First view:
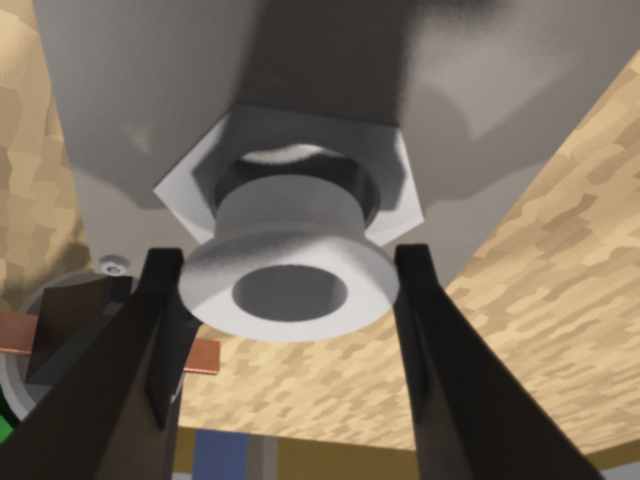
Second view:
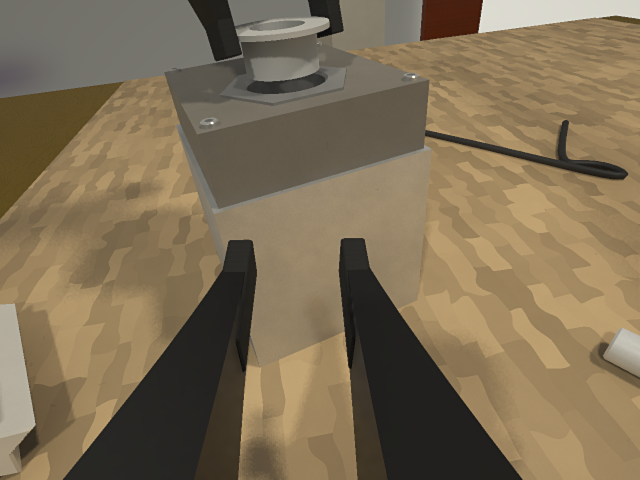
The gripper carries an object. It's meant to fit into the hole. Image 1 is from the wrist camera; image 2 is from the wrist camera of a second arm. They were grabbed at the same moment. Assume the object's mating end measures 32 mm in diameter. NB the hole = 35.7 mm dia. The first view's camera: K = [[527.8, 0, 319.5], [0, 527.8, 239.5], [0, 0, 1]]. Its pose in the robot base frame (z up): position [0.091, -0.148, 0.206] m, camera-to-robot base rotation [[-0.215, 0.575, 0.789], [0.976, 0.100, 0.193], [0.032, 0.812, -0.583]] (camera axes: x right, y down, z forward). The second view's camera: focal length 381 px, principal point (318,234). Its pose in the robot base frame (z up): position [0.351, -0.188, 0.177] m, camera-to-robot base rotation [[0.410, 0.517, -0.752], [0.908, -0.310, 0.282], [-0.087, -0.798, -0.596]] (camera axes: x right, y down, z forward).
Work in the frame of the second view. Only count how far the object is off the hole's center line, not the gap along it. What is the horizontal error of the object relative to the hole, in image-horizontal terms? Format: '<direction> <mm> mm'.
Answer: left 0.6 mm
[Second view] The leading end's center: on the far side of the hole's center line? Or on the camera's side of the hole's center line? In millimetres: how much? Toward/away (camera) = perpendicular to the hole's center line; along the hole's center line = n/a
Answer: 1.1 mm to the camera's side
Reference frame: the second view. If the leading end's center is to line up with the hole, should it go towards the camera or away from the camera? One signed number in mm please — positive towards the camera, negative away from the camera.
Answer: -1.1
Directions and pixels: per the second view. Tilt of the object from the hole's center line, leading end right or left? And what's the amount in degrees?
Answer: 0°
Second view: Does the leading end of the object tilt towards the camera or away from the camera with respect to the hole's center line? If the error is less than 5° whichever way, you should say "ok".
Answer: ok
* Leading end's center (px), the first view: (290,224)
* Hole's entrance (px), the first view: (295,206)
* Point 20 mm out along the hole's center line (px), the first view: (295,283)
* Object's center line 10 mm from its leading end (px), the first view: (290,263)
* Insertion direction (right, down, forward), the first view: [-0.03, -0.81, 0.58]
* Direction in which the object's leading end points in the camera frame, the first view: [-0.03, -0.81, 0.58]
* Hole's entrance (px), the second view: (286,80)
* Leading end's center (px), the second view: (283,70)
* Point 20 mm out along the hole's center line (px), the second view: (279,31)
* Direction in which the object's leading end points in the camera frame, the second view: [0.09, 0.80, 0.60]
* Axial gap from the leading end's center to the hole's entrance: 4.6 mm
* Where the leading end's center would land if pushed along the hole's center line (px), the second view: (284,81)
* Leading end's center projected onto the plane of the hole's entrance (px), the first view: (290,208)
